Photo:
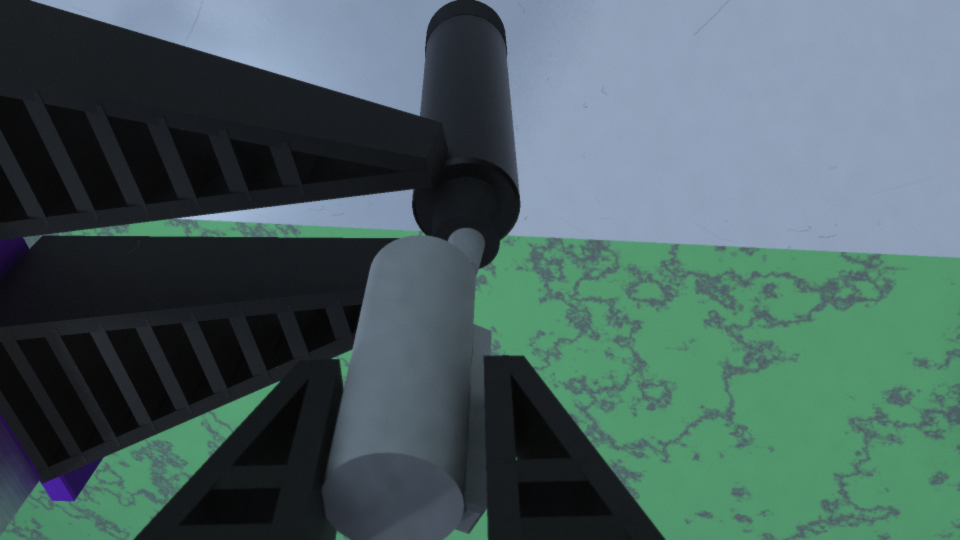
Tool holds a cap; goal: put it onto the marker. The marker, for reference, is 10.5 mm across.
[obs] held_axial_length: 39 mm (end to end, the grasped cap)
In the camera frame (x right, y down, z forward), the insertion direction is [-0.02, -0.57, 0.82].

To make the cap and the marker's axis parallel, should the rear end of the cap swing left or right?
Right
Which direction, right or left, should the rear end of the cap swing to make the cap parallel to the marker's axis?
Right
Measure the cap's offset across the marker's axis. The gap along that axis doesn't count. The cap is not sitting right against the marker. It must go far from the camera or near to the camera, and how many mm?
Near to the camera, by 0.8 mm.
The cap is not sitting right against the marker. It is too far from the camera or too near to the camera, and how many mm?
Too far from the camera, by 0.8 mm.
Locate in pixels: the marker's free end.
(466, 270)
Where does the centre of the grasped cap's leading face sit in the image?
(422, 279)
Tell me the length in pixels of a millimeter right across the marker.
7.4
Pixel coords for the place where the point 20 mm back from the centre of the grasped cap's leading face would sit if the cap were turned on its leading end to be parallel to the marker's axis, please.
(416, 377)
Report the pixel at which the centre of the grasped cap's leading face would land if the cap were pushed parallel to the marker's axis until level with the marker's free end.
(422, 273)
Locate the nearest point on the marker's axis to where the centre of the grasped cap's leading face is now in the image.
(466, 275)
